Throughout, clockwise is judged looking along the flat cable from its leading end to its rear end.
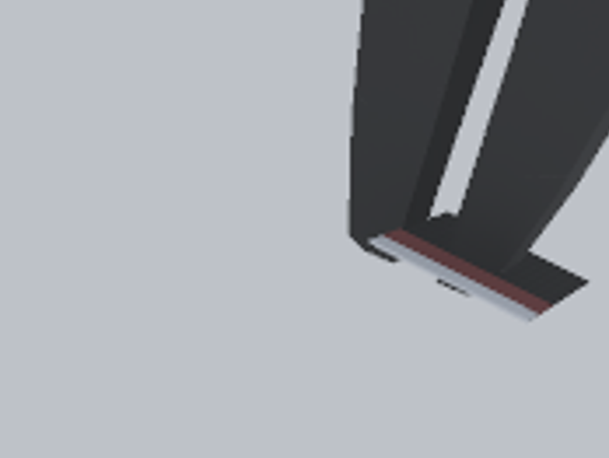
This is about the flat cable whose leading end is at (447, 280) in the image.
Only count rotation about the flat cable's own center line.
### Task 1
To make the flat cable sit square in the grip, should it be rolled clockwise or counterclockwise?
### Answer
Counterclockwise
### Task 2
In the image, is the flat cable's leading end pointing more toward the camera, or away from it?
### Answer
Toward
